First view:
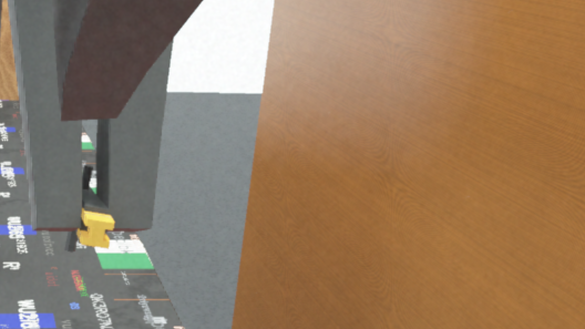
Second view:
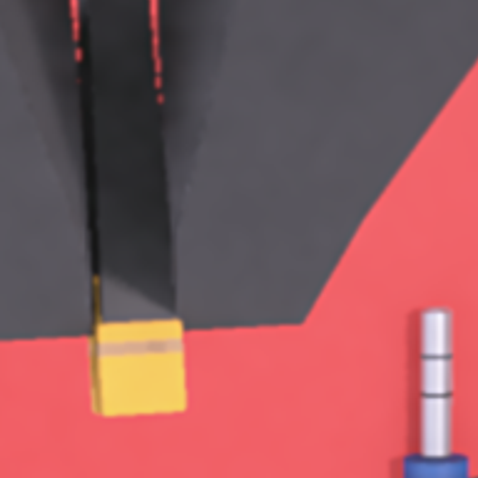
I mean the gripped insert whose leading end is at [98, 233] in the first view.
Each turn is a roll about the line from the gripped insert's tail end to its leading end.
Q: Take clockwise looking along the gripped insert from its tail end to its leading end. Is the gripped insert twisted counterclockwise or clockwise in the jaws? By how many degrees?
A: Counterclockwise, 9°
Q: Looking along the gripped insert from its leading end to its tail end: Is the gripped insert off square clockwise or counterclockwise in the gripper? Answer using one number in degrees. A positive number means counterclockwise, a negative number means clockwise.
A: -9
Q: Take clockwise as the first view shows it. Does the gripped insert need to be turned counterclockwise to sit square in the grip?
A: Yes
